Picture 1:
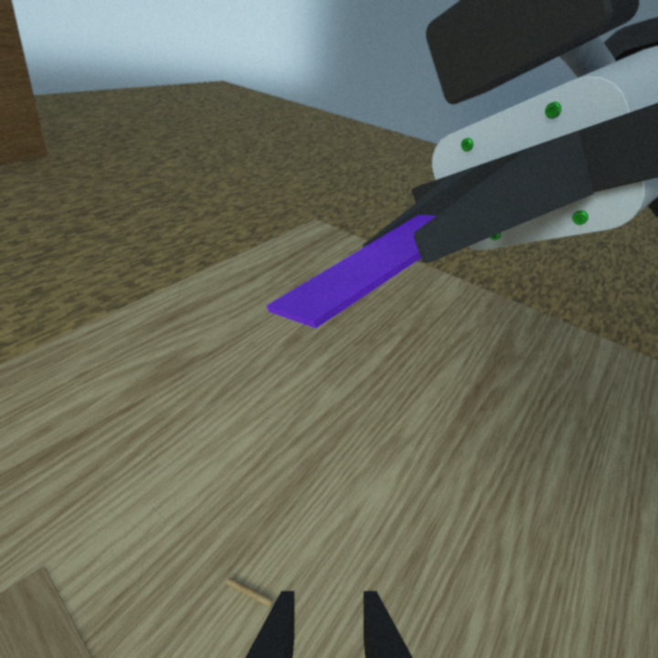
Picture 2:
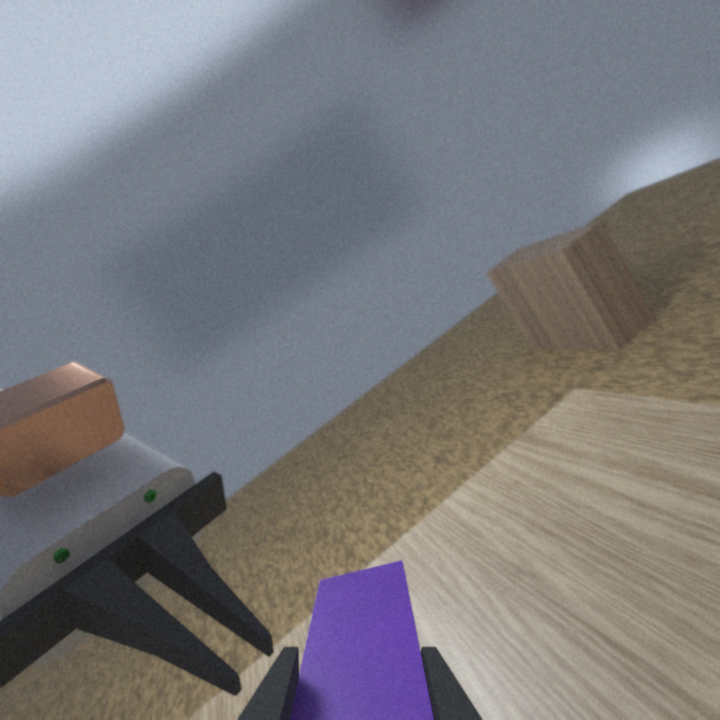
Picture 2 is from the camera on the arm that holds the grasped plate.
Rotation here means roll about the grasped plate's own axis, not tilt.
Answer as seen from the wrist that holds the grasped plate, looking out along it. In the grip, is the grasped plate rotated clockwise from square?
No
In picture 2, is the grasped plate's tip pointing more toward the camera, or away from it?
Away
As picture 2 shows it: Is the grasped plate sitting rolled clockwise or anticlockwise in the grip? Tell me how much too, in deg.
Anticlockwise, 14 degrees
